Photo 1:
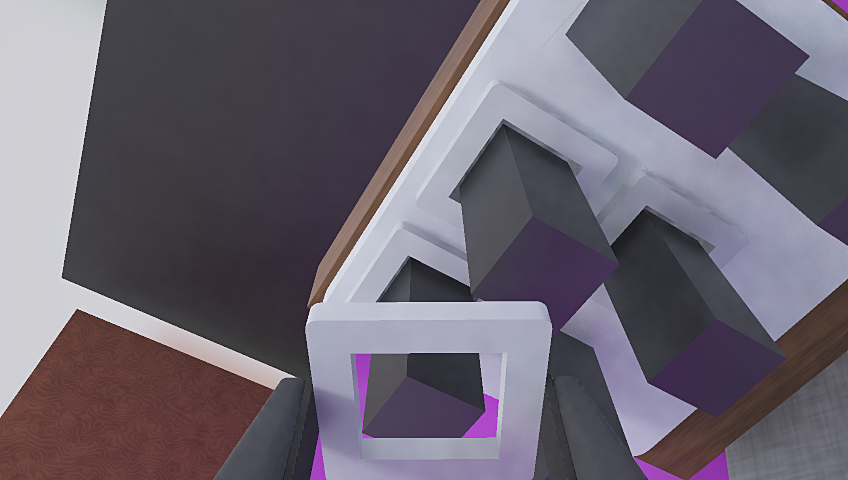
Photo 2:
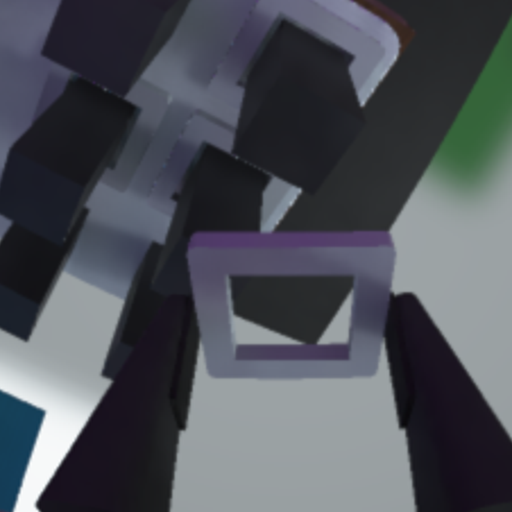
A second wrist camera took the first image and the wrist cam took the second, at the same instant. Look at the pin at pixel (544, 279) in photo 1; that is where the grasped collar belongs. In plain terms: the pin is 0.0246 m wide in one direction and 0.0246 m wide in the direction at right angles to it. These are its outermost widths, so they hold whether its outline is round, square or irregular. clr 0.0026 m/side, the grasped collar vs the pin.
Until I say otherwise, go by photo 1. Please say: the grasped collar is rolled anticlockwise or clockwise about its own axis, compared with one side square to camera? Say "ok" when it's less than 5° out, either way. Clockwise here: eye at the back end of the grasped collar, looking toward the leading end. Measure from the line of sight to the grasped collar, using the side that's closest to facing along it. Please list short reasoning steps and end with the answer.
Across its leading end, its midline runs from [320, 389] to [537, 388]
Square to the camera, that would run from [320, 389] to [537, 388]
So it's rolled about 0°
=> ok
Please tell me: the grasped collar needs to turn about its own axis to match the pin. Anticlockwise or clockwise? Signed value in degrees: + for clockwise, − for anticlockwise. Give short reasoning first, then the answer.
Across its leading end, its midline runs from [320, 389] to [537, 388]
Matched to the pin, that would run from [331, 345] to [517, 428]
So it's rolled about 32° anticlockwise
=> +32
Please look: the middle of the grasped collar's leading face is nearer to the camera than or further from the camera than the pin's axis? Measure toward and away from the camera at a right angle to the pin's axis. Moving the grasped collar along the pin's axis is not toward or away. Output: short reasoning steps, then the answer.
Photo 1: leading end at [429, 388], pin at [544, 279]
Photo 2: leading end at [291, 305], pin at [201, 280]
Let g be the gap along the axis, d the offset away from photo 1's camera, and s the offset to the right in photo 1
s ≈ -28.5 mm
In photo 1 it looks 15.6 mm out along the axis: 0.59 g + 0.8 d + 0.14 s = 15.6
In photo 2 it looks 1.8 mm out along the axis: 0.68 g - 0.67 d + 0.29 s = 1.8
Solving: g = 22.5 mm, d = 7.9 mm
=> further
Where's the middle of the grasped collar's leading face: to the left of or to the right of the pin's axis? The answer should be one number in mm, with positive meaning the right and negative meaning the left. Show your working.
Leading end at [429, 388], pin at [544, 279]
Gap along the axis ≈ 22.7 mm
Pushed straight on, it lands at [428, 321]
Its miss has a component of 120.4 px to the left
Scale that way ≈ 4.22 px/mm
Offset = 120.4 / 4.22 = 28.5 mm
=> -28.5
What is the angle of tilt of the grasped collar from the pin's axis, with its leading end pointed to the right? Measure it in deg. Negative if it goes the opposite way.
0
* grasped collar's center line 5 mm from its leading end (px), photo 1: [429, 406]
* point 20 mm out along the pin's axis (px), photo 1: [560, 335]
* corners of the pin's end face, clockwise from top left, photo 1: [532, 215], [619, 264], [554, 336], [471, 294]
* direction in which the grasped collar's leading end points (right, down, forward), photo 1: [0.00, -0.51, 0.86]
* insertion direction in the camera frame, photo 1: [0.00, -0.51, 0.86]
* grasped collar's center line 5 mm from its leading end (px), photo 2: [292, 319]
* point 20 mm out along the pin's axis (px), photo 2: [192, 328]
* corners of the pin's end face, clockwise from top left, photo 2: [181, 235], [257, 270], [220, 319], [149, 288]
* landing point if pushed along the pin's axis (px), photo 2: [291, 248]
